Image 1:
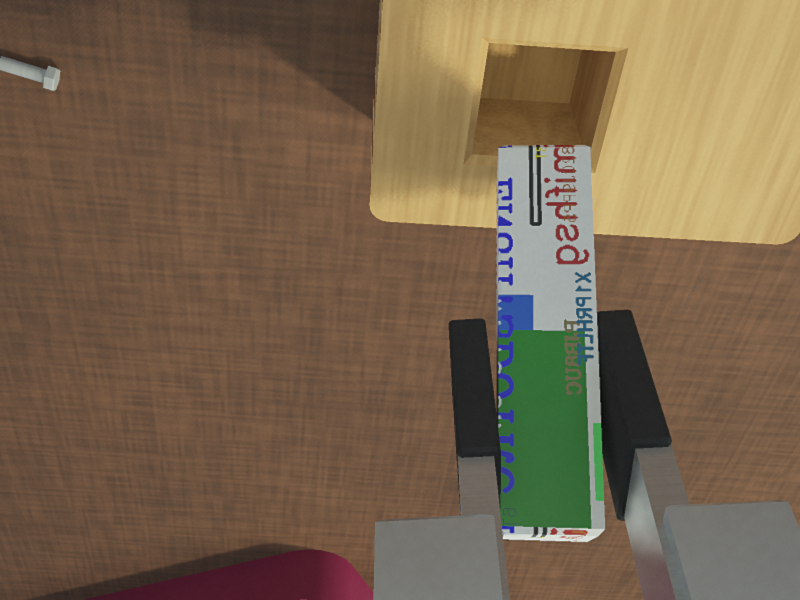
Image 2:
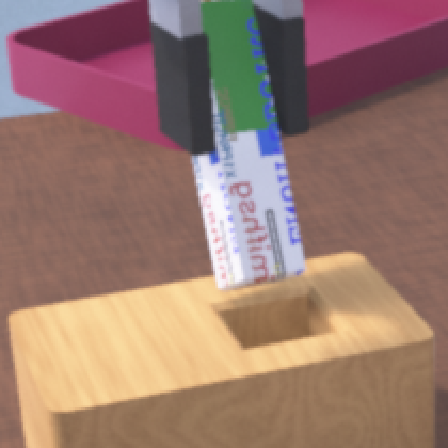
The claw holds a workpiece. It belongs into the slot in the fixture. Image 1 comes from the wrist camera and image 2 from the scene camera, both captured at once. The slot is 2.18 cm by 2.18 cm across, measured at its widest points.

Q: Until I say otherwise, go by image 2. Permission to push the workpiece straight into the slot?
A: Not yet. Swing the workpiece's rear end 8° right and 29° closer to the camera, pivoting on its tip. Twist it 9° clockwise, as seen from its rear end. Move the workpiece 3 mm right and 8 mm closer to the camera. Then slide it straight in.
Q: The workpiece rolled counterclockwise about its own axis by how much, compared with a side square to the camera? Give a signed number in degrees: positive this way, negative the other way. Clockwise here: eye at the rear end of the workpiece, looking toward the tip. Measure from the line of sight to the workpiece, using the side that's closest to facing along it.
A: 24
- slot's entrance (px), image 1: [541, 109]
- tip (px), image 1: [540, 163]
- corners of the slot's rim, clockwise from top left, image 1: [489, 46], [617, 55], [589, 165], [472, 158]
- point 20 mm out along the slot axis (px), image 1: [558, 171]
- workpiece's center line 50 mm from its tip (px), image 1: [545, 445]
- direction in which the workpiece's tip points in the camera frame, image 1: [0.04, -0.95, 0.32]
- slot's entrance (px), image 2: [277, 316]
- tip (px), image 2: [262, 283]
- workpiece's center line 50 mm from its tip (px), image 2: [219, 66]
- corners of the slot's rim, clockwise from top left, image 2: [217, 305], [307, 288], [340, 328], [245, 346]
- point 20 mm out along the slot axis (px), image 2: [273, 234]
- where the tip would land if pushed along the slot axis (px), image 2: [263, 302]
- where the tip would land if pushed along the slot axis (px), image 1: [537, 149]
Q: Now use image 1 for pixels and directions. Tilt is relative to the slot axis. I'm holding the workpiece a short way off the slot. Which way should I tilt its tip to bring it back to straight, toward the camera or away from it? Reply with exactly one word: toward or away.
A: away
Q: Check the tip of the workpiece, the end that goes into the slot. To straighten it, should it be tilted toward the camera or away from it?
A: Away from it
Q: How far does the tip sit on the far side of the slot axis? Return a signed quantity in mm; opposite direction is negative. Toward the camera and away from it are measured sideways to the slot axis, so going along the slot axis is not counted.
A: 8
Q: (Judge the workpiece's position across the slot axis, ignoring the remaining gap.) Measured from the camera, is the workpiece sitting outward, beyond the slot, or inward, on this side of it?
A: Outward
